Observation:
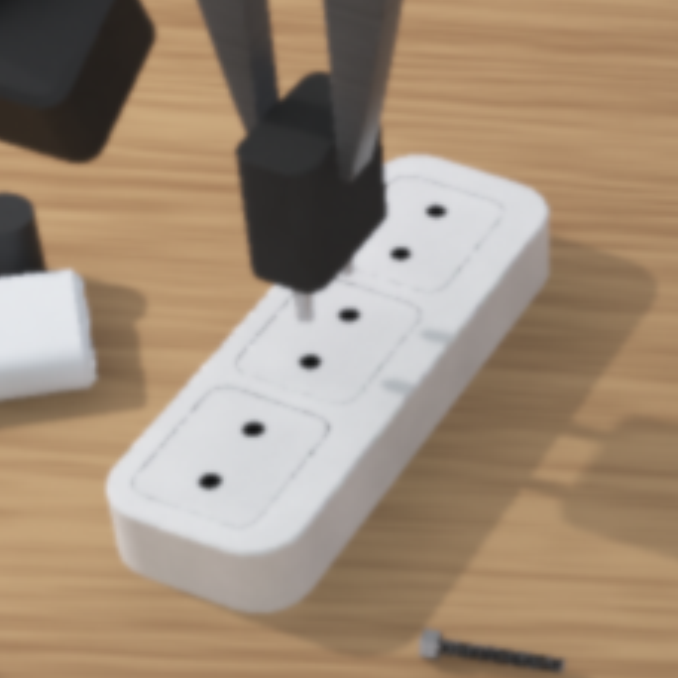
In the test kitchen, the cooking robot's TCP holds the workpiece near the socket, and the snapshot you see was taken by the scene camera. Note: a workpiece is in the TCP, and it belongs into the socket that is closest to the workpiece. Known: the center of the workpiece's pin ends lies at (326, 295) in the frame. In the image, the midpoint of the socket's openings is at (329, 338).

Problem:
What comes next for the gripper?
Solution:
It's lined up and straight, so guide it straight in.

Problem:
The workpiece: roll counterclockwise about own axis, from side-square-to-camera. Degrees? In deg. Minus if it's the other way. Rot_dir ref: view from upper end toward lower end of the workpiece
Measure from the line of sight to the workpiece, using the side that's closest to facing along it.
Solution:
-33
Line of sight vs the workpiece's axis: 49°
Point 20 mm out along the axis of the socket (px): (323, 274)
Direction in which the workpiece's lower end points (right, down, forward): [-0.08, 0.68, 0.73]
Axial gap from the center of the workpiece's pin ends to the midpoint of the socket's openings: 13.7 mm
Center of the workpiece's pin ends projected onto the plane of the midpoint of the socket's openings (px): (330, 338)
